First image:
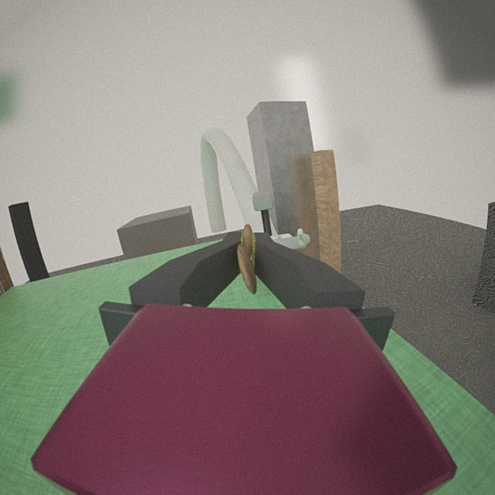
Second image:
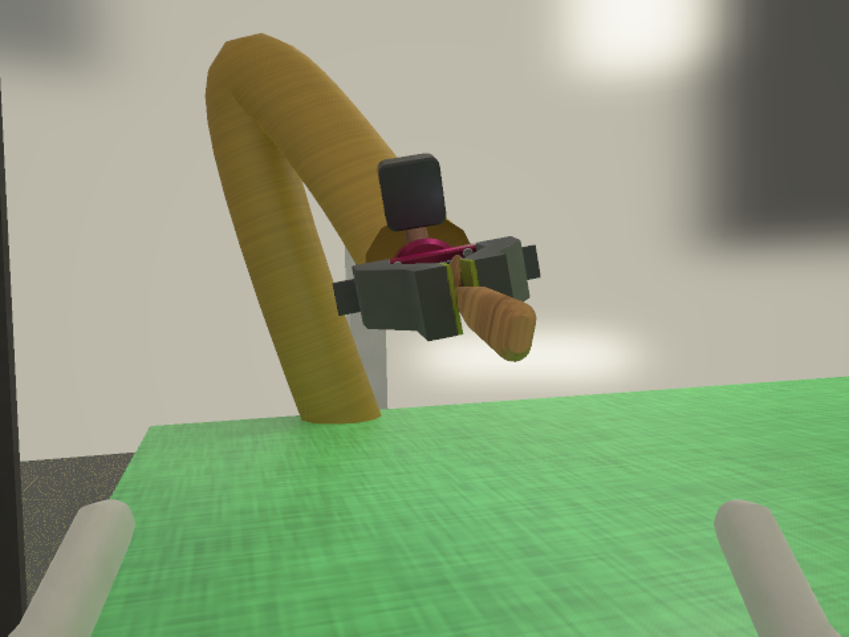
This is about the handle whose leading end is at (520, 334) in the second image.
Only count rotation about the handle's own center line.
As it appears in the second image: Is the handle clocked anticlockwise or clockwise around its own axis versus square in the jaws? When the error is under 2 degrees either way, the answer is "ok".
clockwise
